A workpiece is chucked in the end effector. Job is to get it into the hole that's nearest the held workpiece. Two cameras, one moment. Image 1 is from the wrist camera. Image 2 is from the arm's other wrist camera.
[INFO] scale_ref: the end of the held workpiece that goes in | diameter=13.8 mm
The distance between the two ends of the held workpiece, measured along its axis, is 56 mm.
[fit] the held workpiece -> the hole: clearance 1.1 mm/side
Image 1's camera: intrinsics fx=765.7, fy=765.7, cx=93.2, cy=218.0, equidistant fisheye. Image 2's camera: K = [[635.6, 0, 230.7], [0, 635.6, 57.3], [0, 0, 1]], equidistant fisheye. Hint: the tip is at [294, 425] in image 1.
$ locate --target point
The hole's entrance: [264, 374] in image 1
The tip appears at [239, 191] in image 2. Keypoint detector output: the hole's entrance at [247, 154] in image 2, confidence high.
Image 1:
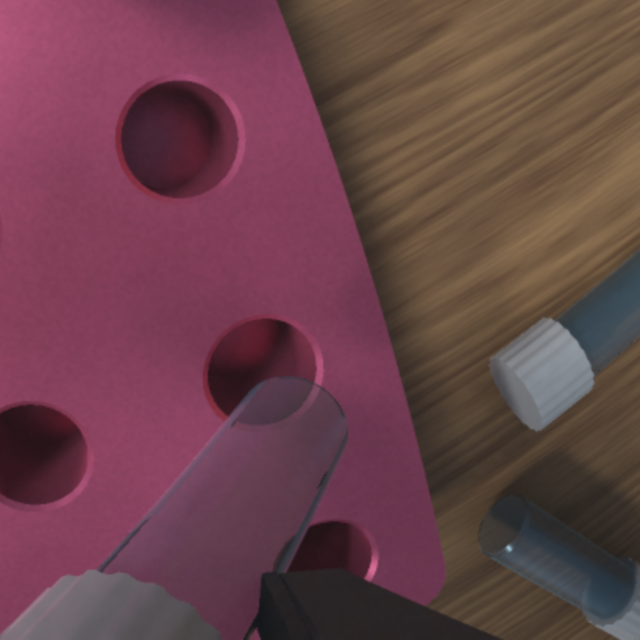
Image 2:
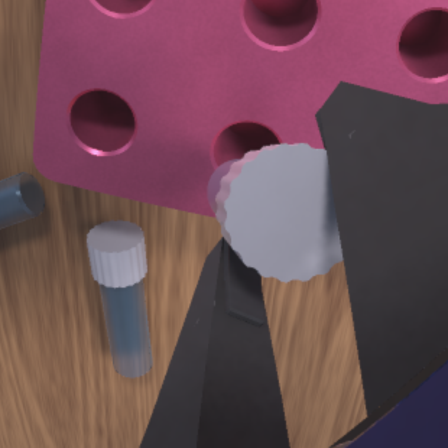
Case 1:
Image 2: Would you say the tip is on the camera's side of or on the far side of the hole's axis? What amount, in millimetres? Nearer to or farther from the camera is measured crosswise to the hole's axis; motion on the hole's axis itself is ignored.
0.6 mm to the camera's side
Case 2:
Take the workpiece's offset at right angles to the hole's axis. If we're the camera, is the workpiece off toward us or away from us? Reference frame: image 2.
toward us
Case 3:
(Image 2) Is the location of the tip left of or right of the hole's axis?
left
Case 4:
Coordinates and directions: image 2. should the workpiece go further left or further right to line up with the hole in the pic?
further right
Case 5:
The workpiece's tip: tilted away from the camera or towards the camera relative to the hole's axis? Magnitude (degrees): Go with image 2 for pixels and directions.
29° away
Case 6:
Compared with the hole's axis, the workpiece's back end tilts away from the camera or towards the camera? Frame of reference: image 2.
towards
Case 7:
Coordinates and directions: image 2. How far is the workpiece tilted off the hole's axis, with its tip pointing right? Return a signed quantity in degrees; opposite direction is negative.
-7
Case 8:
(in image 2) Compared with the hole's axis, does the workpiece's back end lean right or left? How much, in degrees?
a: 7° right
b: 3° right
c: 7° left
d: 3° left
a
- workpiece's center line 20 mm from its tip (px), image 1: [239, 511]
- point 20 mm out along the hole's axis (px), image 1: [300, 423]
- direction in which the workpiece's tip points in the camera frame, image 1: [0.49, -0.19, 0.85]
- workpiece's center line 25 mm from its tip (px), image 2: [257, 198]
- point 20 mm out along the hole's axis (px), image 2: [243, 199]
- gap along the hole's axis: 18.0 mm
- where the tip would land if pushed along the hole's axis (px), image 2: [243, 151]
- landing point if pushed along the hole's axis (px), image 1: [262, 381]
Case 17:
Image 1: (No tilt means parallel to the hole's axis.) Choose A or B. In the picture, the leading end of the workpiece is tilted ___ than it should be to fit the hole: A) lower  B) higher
B
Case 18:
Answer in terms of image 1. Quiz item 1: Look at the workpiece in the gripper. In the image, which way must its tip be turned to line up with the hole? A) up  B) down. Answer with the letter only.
B
